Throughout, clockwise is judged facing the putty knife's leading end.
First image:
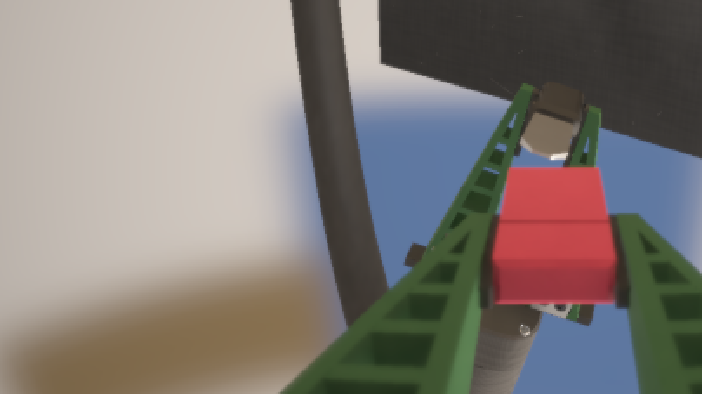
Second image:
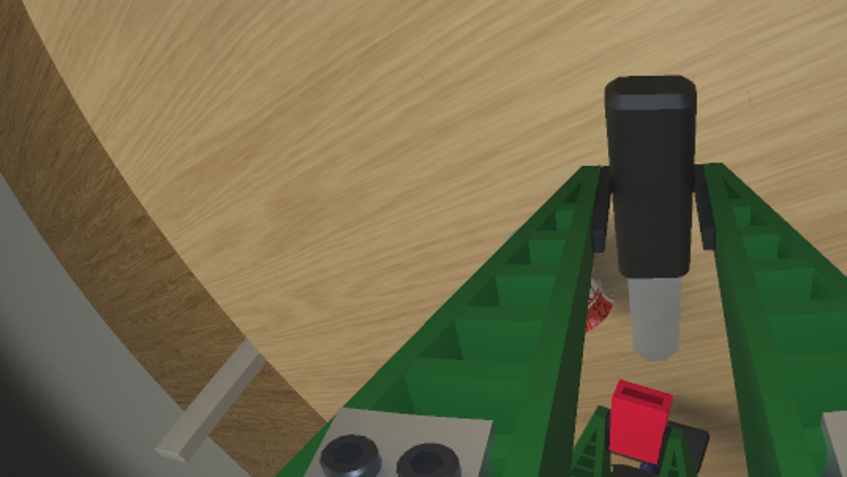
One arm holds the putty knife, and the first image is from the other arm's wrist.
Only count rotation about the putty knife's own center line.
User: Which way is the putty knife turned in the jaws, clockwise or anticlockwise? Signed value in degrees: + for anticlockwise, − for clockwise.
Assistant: 0
